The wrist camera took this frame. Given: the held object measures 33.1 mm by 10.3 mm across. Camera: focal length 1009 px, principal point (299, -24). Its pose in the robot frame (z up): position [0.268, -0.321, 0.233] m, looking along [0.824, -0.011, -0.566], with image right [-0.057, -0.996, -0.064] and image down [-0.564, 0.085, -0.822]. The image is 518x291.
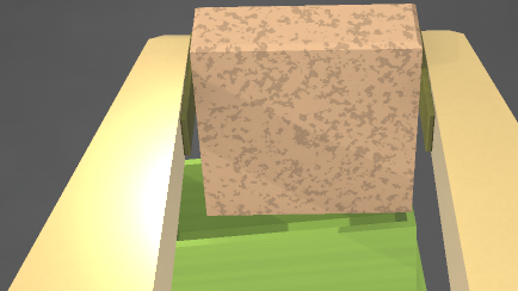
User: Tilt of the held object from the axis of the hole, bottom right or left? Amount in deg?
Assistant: 3 deg left
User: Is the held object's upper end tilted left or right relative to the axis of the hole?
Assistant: right
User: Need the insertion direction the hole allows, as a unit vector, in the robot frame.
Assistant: [0.00, 0.00, -1.00]
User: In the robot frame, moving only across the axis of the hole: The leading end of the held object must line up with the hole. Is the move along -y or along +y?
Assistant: +y
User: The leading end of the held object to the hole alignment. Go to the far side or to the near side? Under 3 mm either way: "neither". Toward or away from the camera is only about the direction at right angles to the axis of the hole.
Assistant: neither
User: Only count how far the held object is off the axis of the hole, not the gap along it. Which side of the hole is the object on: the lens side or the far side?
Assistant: the lens side
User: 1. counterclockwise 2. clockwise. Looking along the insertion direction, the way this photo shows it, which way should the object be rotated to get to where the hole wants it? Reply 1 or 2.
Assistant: 1
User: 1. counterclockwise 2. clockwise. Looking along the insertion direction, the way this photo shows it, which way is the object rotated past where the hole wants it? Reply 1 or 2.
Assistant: 2
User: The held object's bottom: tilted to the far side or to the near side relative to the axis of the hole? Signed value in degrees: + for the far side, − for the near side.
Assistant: 1
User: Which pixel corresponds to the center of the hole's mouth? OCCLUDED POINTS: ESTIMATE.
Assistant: (282, 192)
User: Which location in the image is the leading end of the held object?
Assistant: (308, 192)
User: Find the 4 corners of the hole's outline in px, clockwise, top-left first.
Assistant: (166, 166), (393, 146), (407, 220), (161, 242)
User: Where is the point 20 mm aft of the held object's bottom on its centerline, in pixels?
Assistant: (307, 103)
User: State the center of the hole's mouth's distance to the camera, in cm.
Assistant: 17.3 cm
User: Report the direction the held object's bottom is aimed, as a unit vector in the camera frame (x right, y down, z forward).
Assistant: [0.02, 0.81, 0.58]
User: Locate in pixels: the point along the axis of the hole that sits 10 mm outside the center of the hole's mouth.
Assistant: (277, 149)
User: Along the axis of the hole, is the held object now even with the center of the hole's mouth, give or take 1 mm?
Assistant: yes
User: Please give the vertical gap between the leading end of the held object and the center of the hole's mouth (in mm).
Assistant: 1.0
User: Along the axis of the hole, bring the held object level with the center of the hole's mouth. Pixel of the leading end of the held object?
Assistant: (309, 196)
